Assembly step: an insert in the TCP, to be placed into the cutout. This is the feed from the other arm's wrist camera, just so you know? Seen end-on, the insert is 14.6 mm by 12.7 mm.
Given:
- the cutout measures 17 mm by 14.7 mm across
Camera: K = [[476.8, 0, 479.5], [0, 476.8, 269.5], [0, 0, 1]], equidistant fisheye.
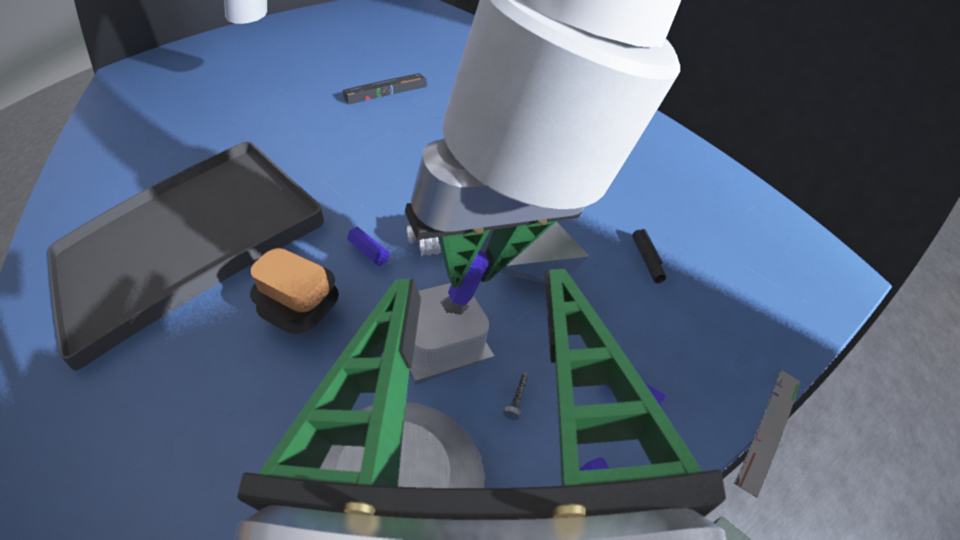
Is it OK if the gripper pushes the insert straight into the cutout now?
Not yet. Tilt the insert's tail end 10.1 degrees left and 8.8 degrees away from the camera, pivoting on its leading end. Shift the insert 2 mm left. Then slide it straight in.
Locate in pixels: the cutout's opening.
(455, 304)
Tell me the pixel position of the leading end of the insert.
(459, 296)
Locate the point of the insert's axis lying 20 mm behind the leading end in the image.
(468, 275)
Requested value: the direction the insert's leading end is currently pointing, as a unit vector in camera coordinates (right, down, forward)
[-0.28, 0.60, 0.75]
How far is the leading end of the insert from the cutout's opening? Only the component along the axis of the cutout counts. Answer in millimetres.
8 mm
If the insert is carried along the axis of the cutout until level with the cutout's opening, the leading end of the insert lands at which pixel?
(458, 305)
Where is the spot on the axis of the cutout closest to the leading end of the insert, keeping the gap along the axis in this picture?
(456, 294)
